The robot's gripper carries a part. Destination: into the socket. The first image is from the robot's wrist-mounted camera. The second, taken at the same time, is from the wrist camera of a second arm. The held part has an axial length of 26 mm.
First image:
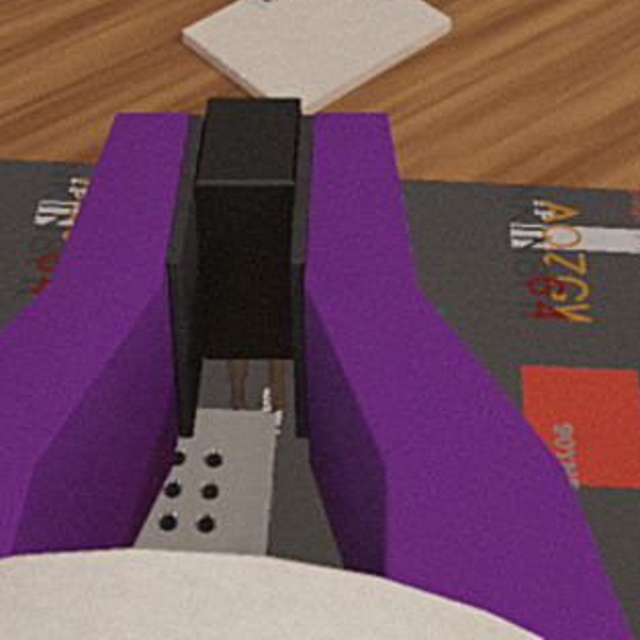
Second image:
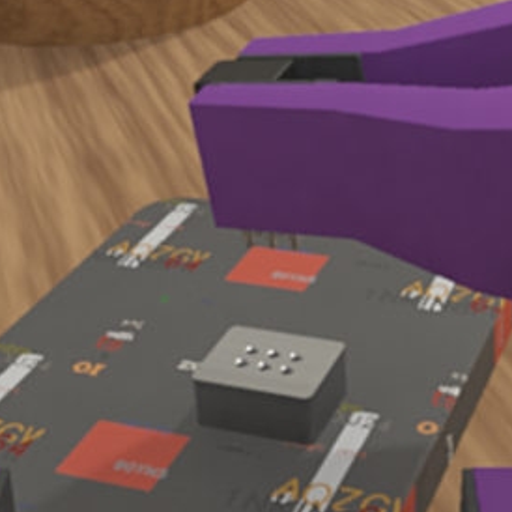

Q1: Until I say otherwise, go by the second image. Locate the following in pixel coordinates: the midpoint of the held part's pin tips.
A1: [277, 240]
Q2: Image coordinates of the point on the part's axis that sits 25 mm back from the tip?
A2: [244, 78]
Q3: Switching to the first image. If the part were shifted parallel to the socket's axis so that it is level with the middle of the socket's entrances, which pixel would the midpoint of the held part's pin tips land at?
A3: [258, 491]
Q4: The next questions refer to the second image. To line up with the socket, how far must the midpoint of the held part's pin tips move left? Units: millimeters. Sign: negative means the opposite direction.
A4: 2.6
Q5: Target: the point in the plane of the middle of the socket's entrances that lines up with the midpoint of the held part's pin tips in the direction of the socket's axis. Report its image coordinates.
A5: [285, 338]
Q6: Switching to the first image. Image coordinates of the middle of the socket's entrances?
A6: [191, 489]
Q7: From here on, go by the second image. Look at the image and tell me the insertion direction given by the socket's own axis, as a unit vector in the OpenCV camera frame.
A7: [0.05, 0.88, 0.47]
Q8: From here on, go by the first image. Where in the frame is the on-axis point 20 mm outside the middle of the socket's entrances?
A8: [188, 345]
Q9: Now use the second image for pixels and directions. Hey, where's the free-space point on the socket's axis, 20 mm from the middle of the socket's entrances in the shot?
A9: [258, 238]
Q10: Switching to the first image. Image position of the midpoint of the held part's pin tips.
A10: [260, 375]
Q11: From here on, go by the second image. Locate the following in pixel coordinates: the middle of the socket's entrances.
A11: [269, 360]
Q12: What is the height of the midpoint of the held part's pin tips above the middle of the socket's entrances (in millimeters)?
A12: 16.4 mm
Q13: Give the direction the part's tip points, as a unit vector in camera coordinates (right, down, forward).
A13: [0.15, 0.86, 0.48]
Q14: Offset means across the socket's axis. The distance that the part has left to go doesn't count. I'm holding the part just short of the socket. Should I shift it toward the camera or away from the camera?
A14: I should shift it toward the camera.
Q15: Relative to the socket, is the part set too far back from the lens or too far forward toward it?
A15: Too far back from the lens, 5.7 mm.
